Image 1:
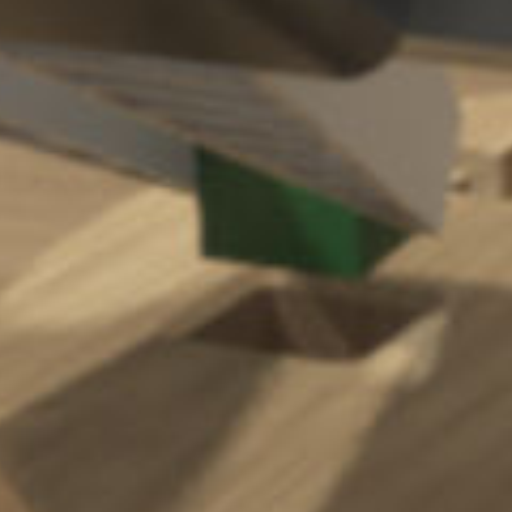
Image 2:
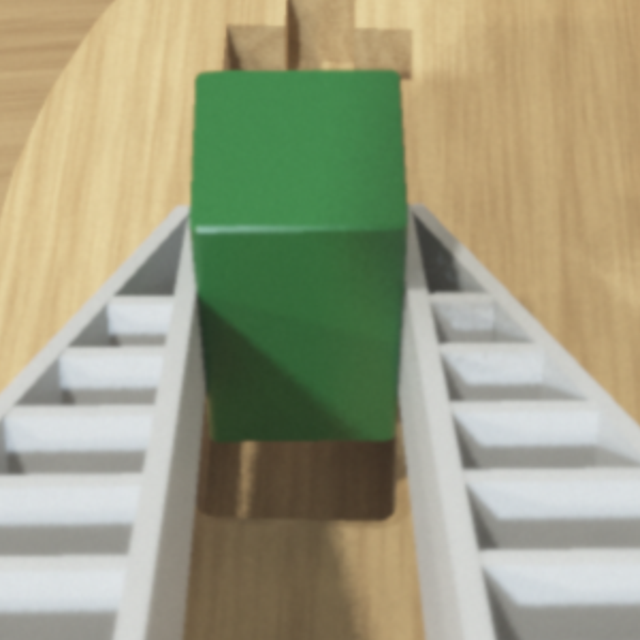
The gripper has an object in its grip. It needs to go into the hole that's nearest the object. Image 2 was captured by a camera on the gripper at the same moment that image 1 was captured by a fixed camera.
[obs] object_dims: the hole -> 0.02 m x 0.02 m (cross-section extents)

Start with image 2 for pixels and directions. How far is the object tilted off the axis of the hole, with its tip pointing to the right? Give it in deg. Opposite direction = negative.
0
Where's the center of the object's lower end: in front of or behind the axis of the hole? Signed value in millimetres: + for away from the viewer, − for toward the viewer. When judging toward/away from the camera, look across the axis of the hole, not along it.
2.5
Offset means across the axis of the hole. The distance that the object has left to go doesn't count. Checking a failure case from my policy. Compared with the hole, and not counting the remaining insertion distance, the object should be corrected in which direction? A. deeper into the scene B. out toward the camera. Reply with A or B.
B
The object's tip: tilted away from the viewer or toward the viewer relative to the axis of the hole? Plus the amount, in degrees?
Away, 1°
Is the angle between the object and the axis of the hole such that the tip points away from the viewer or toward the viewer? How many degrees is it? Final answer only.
Away, 1°
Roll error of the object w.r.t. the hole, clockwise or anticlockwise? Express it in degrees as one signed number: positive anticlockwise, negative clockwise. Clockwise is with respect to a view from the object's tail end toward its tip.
3
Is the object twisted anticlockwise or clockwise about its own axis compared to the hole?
Anticlockwise
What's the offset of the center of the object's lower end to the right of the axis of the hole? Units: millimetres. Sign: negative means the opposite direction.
0.4
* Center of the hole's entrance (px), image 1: (303, 312)
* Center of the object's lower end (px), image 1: (316, 242)
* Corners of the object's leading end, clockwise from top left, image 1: (196, 259), (273, 204), (432, 224), (361, 281)
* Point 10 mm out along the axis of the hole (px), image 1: (301, 219)
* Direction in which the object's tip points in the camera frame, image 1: [-0.03, 0.93, 0.36]
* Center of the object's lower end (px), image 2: (302, 364)
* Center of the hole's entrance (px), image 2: (298, 424)
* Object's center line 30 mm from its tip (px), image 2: (298, 168)
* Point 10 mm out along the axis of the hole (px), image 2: (298, 367)
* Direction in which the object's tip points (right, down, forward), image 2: [-0.01, 0.62, 0.79]
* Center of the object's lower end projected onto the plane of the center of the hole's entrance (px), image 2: (302, 403)
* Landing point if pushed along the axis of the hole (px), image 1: (317, 305)
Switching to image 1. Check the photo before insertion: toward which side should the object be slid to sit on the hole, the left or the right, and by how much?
The left, 1.4 mm
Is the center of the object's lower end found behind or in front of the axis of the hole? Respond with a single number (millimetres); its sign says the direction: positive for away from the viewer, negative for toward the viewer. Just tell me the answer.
2.1
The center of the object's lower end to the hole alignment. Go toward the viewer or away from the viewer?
Toward
